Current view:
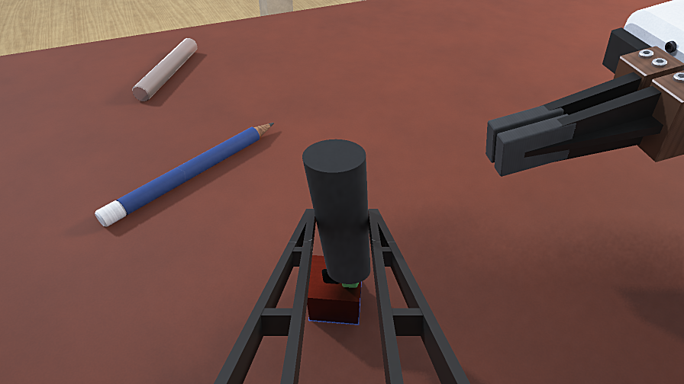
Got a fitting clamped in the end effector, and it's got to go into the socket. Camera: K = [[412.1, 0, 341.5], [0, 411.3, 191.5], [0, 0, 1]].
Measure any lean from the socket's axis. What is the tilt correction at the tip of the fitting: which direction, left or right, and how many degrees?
Left, 4.2°

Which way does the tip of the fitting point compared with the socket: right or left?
Right

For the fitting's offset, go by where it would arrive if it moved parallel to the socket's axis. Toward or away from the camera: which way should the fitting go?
Away from the camera

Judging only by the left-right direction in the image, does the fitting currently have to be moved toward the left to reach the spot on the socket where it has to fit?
Yes

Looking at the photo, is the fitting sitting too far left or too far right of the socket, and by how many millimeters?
Too far right, 7.5 mm
